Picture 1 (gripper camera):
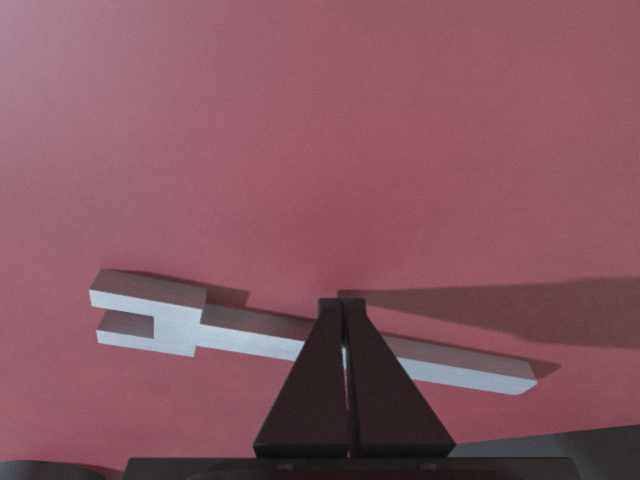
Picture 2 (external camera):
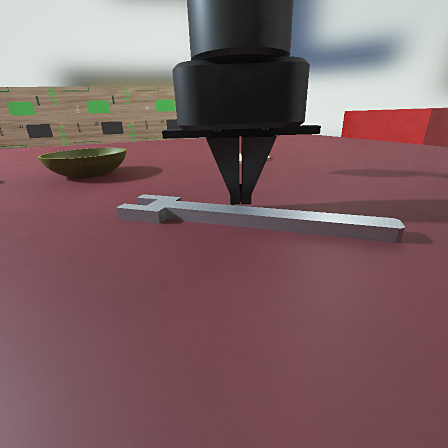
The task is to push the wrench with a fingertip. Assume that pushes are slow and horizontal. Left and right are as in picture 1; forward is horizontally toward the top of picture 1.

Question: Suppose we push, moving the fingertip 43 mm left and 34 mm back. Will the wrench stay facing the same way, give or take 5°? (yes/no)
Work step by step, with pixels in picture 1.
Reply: The push goes from [341, 303] to [243, 348].
In picture 1, it goes mostly left.
The center of mass is at [321, 345].
The push's line passes above the center of mass.
Pushing left, above the center of mass, turns it counterclockwise.
Answer: no

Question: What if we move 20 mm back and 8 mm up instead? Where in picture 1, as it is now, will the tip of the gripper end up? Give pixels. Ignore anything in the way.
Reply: [340, 347]

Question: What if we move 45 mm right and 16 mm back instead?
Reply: [444, 326]
